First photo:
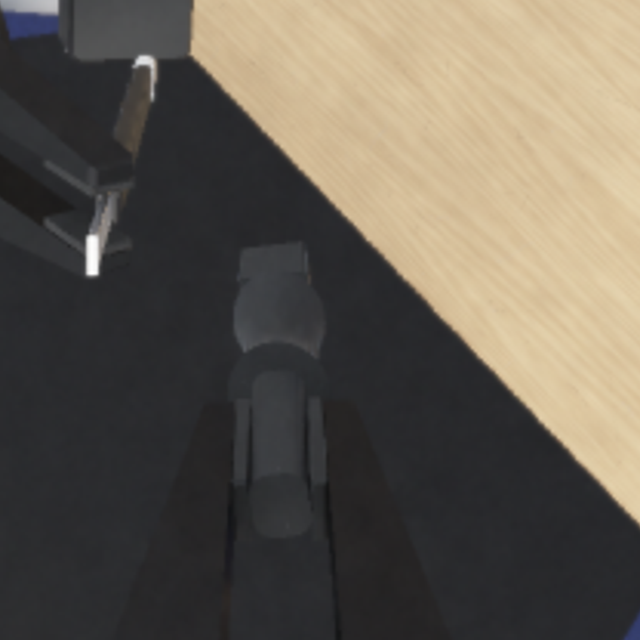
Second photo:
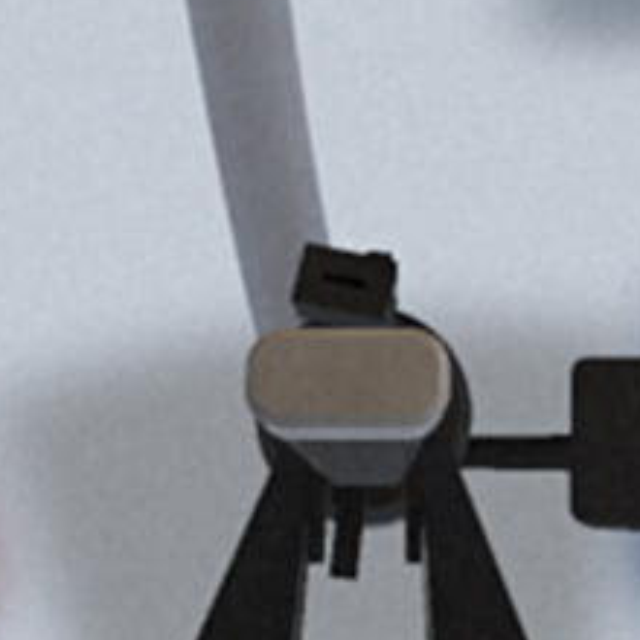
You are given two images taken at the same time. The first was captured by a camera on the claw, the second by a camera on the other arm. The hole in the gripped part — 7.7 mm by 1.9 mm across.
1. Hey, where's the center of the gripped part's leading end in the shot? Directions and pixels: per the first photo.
[279, 288]

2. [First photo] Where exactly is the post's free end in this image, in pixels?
[92, 255]

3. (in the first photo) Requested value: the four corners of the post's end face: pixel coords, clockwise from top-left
[87, 236], [97, 236], [96, 275], [86, 274]

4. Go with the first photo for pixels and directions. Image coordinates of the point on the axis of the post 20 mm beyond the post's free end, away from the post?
[74, 316]

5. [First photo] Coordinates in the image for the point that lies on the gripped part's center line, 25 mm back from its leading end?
[279, 367]

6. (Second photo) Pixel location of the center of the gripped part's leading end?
[344, 280]

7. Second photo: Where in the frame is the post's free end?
[367, 475]

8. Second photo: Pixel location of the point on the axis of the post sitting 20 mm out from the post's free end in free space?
[368, 480]

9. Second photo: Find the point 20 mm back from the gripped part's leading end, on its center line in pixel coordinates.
[349, 309]

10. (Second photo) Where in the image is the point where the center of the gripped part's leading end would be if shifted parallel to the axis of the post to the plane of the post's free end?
[344, 279]

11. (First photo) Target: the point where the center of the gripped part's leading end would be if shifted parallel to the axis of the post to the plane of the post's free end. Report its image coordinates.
[279, 286]

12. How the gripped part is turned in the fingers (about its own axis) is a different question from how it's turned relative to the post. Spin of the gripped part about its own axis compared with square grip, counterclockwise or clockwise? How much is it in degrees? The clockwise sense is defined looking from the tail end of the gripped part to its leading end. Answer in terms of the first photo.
counterclockwise, 6 degrees

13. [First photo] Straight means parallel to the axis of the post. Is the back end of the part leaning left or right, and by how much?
Left, 2°

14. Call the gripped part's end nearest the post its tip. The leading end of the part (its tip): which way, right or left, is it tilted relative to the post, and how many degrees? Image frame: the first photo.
Right, 2°

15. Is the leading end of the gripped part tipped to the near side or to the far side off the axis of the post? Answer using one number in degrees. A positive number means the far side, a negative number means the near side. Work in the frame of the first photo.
1

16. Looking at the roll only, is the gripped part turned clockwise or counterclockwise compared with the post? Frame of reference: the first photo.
counterclockwise

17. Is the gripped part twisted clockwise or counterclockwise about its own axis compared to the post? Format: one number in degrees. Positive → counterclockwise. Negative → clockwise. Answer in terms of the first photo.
12

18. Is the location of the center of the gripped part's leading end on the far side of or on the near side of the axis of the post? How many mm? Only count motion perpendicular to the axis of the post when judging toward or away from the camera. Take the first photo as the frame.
far side, 3 mm

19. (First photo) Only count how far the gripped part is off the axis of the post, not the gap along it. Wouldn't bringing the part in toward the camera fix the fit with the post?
Yes

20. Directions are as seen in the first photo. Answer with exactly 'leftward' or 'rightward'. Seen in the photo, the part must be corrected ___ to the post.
leftward

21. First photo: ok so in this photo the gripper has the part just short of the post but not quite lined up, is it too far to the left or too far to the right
too far to the right

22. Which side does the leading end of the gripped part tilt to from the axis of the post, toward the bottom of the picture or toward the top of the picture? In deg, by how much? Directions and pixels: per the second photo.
up, 2 degrees

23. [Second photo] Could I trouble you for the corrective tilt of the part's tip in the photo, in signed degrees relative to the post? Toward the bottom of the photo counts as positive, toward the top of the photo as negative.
+2°

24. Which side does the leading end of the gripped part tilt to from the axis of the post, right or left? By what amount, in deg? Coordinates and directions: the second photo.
left, 1 degree
